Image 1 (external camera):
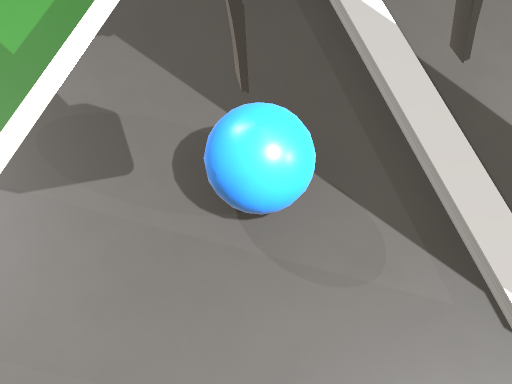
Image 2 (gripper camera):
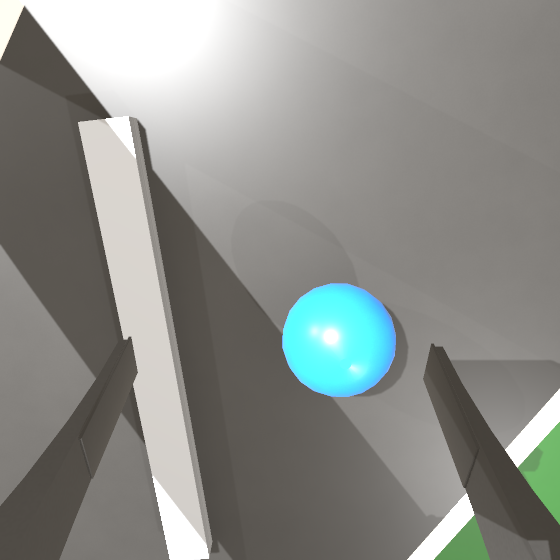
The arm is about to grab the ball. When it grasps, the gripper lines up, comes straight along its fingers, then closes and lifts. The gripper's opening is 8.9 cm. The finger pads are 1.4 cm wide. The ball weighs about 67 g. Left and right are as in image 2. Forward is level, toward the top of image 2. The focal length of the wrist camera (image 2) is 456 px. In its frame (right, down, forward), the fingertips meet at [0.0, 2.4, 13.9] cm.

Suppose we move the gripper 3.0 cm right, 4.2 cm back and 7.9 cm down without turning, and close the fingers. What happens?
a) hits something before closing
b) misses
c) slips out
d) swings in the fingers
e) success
c

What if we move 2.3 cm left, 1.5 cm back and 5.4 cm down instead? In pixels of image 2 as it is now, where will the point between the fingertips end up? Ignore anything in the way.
[229, 337]

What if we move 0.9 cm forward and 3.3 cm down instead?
[281, 298]

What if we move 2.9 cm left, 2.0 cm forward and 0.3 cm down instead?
[184, 292]

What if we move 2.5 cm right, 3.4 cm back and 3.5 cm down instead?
[344, 401]
